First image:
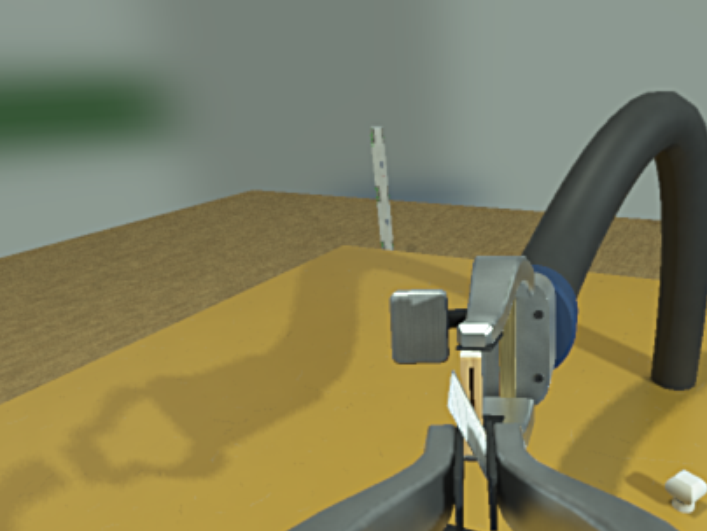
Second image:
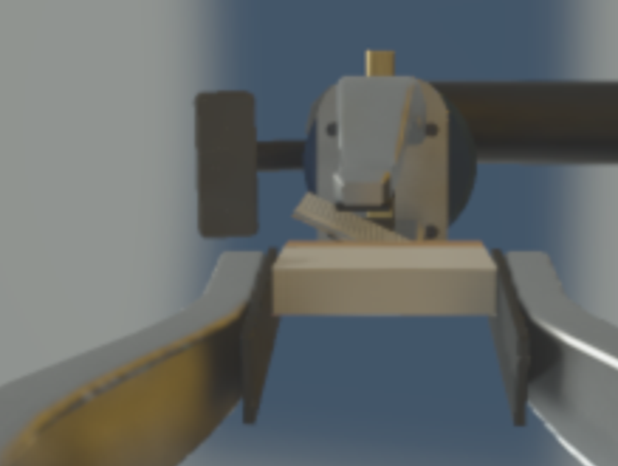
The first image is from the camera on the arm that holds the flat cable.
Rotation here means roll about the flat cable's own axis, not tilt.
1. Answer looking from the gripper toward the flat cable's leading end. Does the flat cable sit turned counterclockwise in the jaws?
yes
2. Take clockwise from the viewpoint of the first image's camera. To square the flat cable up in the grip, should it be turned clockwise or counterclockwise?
clockwise
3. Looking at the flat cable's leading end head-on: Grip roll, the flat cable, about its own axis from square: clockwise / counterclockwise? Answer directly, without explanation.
clockwise
